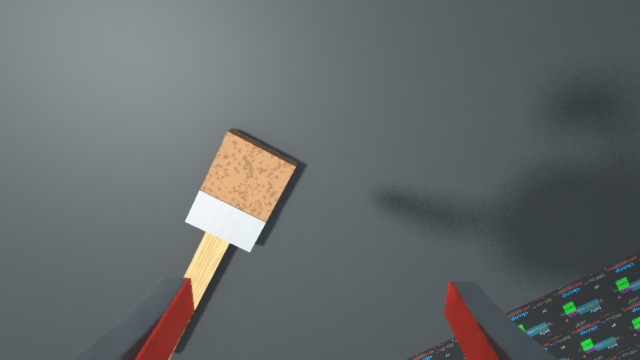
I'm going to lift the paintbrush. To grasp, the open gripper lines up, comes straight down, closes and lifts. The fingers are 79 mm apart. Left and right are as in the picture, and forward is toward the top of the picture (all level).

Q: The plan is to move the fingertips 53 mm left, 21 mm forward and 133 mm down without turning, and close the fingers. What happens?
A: It slips out as the fingers close.

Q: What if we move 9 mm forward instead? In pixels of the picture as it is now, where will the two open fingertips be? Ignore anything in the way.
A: (189, 269) and (449, 273)

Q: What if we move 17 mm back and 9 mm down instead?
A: (207, 320) and (432, 323)

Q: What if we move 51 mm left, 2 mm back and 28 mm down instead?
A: (87, 253) and (289, 256)

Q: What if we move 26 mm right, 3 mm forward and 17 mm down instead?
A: (281, 258) and (503, 262)
